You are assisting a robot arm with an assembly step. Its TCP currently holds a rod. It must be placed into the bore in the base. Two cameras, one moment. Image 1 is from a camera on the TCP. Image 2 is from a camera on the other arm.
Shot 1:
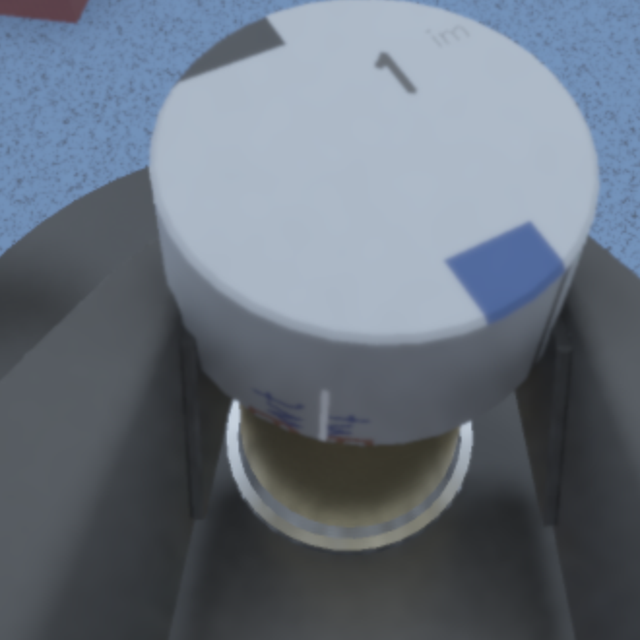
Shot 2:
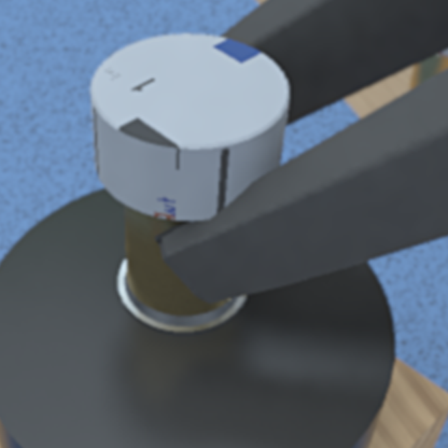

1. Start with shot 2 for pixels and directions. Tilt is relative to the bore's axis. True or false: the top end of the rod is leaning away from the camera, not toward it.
True
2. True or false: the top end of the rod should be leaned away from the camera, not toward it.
False
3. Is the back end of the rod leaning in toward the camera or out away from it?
away
